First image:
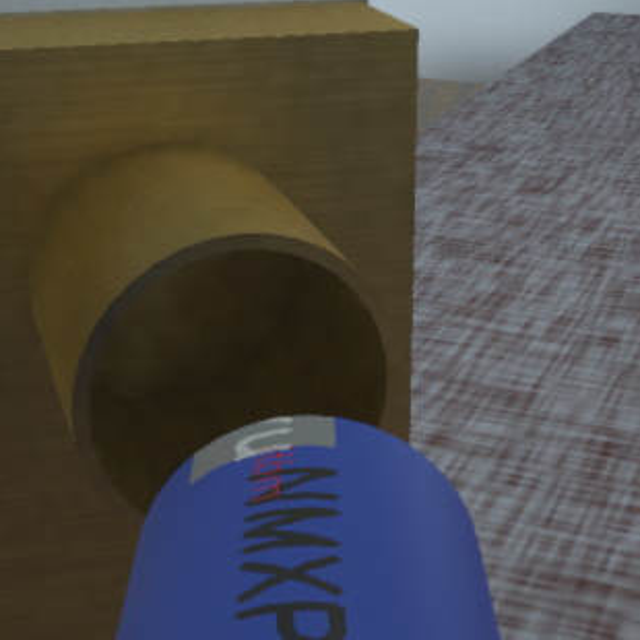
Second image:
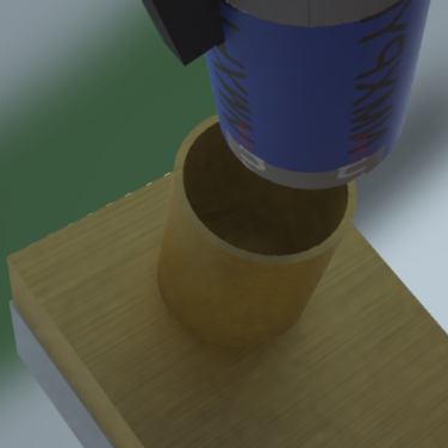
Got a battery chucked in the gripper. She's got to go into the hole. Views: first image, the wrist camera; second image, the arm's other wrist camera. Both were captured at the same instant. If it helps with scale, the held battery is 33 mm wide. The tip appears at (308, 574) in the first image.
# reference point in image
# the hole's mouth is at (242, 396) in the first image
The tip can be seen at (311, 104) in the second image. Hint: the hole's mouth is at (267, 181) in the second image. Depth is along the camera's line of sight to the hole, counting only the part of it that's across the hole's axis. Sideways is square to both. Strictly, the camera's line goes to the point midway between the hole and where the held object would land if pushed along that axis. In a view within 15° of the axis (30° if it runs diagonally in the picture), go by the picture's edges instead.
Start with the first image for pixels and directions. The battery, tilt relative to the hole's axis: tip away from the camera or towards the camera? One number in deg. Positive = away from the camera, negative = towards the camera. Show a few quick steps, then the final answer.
Tip at (308, 574)
10 mm back along its center line: (308, 632)
If it were straight, that would be at (340, 632)
The difference has a component of 13.7 px towards the camera
At about 9.42 px/mm, that's 13.7 / 9.42 = 1.5 mm
Its back end leans asin(1.5 / 10) = 9° that way, so its tip points away from the camera
Answer: 9

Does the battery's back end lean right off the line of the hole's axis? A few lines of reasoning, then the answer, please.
Tip at (308, 574)
10 mm back along its center line: (308, 632)
If it were straight, that would be at (340, 632)
The difference has a component of 28.0 px left
At about 11.41 px/mm, that's 28.0 / 11.41 = 2.5 mm
Its back end leans asin(2.5 / 10) = 14° that way, so its tip points right
Answer: no

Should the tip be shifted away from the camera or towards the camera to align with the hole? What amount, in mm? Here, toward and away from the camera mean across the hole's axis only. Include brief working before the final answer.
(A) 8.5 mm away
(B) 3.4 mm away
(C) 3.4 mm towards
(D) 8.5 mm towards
The first image: tip at (308, 574), hole at (242, 396)
The second image: tip at (311, 104), hole at (267, 181)
Let g be the gap along the axis, d the offset away from the first image's camera, and s the offset to the right in the first image
s ≈ -3.4 mm
In the first image it looks 17.7 mm out along the axis: 0.46 g + 0.89 d + 0.02 s = 17.7
In the second image it looks 15.4 mm out along the axis: 0.58 g - 0.13 d + 0.8 s = 15.4
Solving: g = 32.0 mm, d = 3.4 mm
Answer: C
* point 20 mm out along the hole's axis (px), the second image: (287, 123)
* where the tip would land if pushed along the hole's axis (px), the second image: (275, 200)
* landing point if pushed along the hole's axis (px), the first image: (230, 434)
